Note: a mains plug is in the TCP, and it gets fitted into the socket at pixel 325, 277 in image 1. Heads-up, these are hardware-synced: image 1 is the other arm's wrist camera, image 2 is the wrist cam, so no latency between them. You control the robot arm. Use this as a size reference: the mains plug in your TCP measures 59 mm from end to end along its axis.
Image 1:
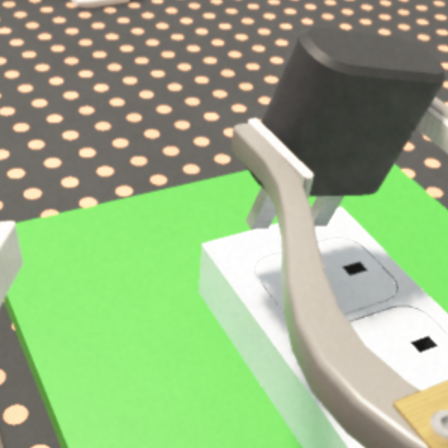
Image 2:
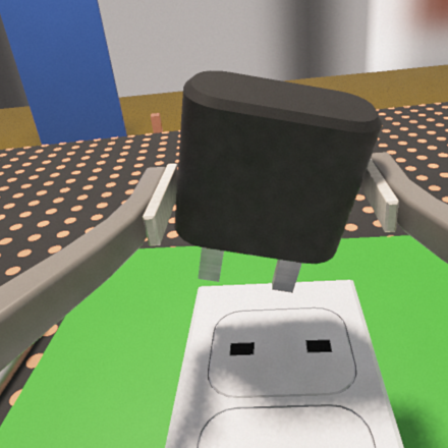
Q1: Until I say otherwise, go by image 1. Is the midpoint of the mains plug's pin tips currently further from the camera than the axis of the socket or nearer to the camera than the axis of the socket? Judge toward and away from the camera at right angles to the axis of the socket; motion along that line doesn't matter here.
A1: Further

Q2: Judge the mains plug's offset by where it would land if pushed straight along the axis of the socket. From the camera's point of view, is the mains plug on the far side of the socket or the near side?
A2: The far side

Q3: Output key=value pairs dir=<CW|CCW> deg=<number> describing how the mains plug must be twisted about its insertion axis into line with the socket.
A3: dir=CCW deg=2

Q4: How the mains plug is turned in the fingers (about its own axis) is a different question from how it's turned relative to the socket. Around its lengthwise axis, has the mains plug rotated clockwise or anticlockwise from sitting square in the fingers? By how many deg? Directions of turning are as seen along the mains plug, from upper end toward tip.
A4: 3° clockwise

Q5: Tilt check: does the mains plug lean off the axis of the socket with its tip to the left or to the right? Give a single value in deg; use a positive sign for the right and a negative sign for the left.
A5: -15

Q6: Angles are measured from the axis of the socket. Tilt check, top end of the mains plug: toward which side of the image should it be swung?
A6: Left

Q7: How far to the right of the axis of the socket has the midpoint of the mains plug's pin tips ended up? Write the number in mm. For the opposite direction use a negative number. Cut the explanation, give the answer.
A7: -14.7
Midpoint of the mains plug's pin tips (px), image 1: (286, 224)
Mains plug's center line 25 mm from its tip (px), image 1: (321, 159)
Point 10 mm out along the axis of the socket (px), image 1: (331, 252)
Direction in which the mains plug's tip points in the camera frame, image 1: [-0.33, 0.69, 0.65]
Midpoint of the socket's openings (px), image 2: (280, 347)
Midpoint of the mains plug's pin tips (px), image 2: (245, 282)
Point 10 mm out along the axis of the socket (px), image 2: (278, 321)
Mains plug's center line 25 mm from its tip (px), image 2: (259, 216)
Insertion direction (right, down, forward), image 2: [0.07, 0.89, 0.45]
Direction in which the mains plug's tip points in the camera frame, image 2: [-0.16, 0.81, 0.57]
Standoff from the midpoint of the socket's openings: 14.5 mm
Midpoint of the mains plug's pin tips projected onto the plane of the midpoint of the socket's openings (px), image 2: (249, 319)
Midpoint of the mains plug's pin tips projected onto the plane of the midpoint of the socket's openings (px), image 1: (280, 261)

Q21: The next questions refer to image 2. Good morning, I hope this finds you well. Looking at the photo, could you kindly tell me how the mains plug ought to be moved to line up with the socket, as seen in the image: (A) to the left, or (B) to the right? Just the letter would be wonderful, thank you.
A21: B

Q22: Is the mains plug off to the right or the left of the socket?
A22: It's off to the left.
